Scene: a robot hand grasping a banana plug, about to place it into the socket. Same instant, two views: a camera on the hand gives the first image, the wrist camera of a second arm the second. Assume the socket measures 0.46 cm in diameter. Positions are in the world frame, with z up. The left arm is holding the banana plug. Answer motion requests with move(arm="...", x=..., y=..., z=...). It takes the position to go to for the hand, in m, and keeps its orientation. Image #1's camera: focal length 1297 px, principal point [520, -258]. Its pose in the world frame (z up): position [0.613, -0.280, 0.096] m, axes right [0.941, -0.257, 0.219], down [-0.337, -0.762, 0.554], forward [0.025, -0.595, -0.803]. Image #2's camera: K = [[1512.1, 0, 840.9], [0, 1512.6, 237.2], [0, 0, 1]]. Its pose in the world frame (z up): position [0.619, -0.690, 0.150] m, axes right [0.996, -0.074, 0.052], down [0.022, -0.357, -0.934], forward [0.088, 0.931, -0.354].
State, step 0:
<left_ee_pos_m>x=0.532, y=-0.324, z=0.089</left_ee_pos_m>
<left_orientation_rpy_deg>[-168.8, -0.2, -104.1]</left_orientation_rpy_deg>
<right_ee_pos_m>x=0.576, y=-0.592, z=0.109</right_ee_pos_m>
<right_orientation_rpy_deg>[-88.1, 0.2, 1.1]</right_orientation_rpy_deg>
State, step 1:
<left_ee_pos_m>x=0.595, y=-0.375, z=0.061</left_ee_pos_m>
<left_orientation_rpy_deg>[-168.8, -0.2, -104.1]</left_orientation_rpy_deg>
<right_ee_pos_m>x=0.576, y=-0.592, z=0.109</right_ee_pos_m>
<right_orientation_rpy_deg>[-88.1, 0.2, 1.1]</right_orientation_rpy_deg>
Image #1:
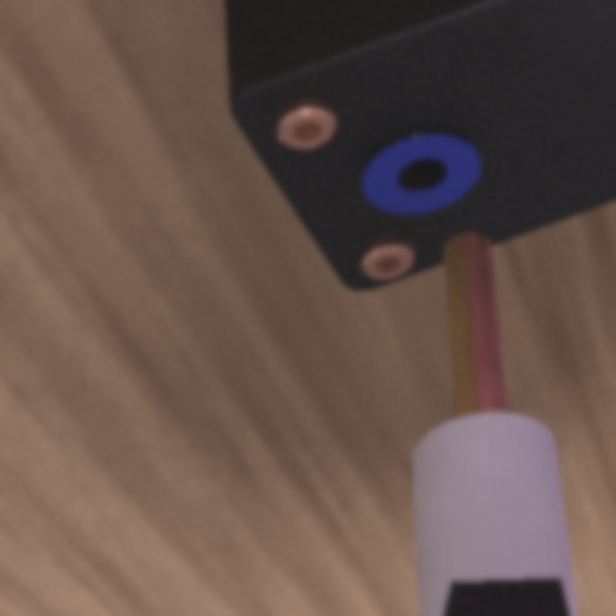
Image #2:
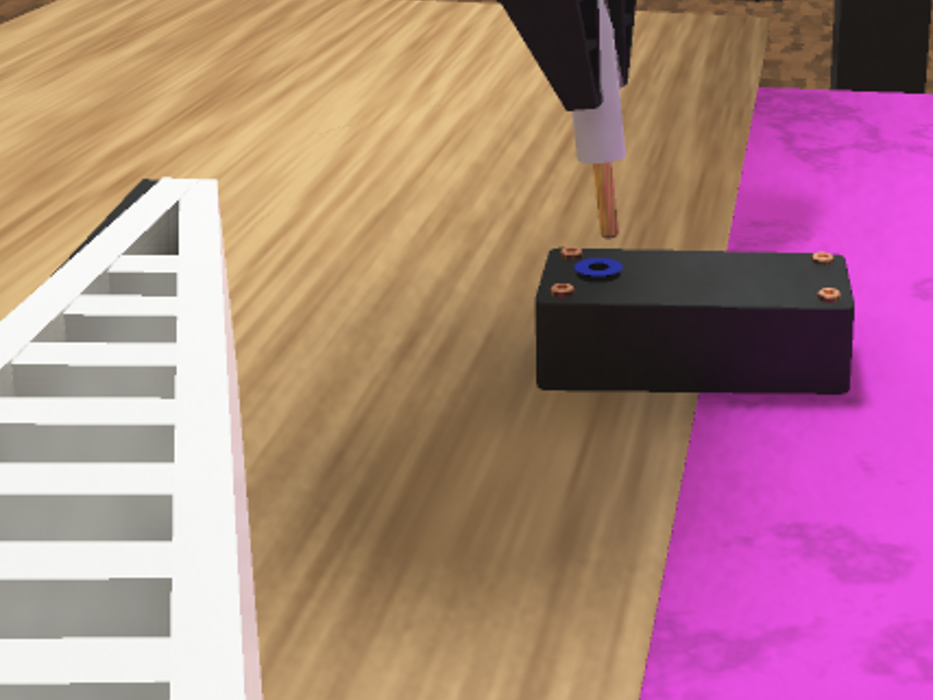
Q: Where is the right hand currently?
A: x=0.576, y=-0.592, z=0.109
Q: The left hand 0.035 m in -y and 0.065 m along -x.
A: move(arm="left", x=0.530, y=-0.410, z=0.061)
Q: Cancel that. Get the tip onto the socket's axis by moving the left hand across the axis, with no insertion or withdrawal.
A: move(arm="left", x=0.592, y=-0.374, z=0.061)
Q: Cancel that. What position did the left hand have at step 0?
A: x=0.532, y=-0.324, z=0.089
